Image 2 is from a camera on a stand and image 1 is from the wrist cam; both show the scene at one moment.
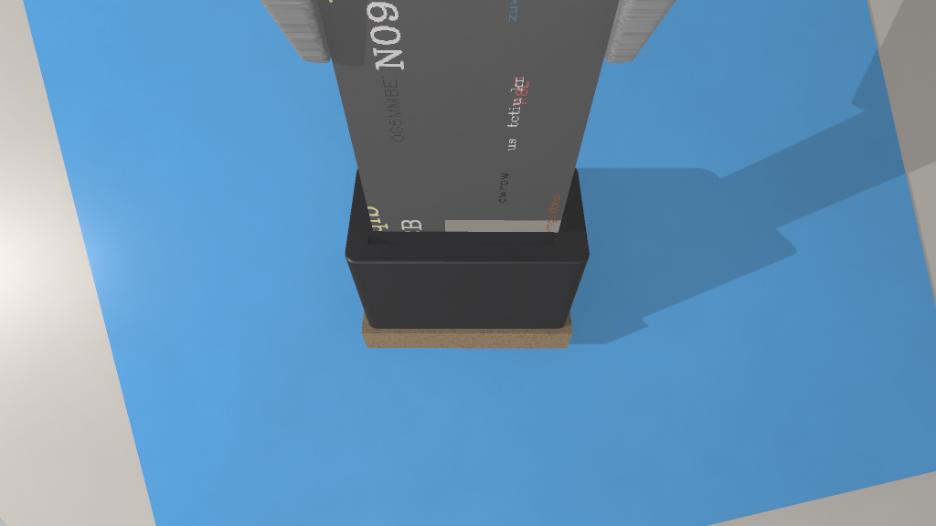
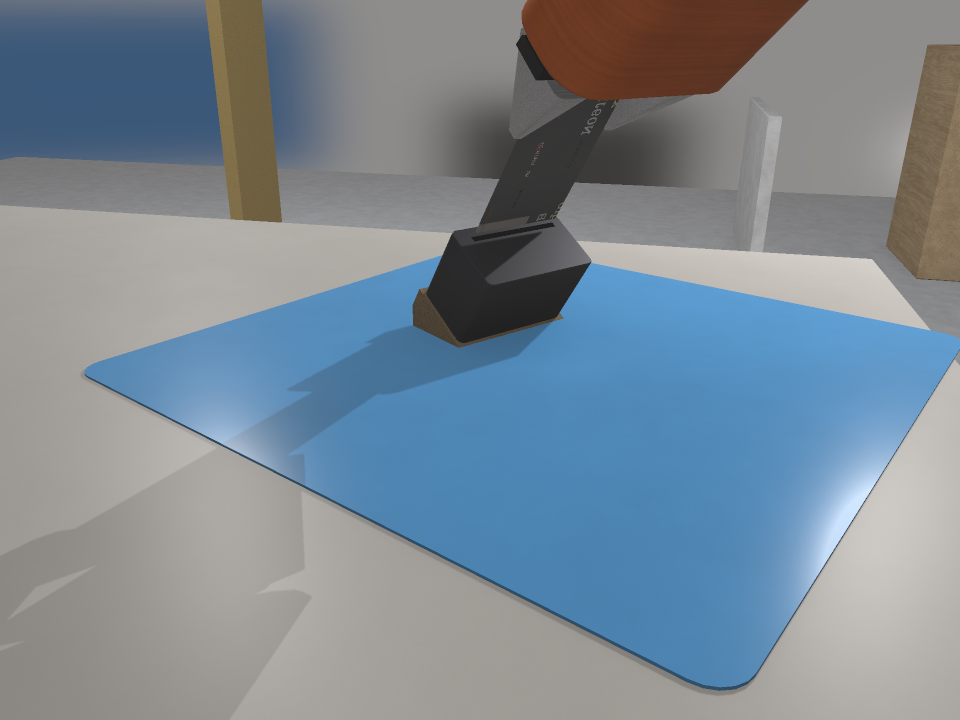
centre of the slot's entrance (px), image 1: [462, 239]
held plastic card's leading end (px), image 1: [465, 230]
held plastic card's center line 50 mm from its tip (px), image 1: [467, 97]
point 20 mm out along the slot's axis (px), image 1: [461, 197]
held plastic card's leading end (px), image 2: [516, 225]
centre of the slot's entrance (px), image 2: [514, 231]
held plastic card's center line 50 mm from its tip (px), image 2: [554, 148]
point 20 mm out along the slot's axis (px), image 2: [529, 203]
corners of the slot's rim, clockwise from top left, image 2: [471, 237], [552, 222], [555, 226], [474, 241]
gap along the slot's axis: 4.8 mm
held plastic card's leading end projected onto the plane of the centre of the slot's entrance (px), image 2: [513, 231]
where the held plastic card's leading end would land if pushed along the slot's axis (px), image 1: [465, 240]
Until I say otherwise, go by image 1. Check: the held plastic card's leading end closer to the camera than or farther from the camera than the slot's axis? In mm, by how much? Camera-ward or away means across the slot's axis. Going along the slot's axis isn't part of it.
0.0 mm
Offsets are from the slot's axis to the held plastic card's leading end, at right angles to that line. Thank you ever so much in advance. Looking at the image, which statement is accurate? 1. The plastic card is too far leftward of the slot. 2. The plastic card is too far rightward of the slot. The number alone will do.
2
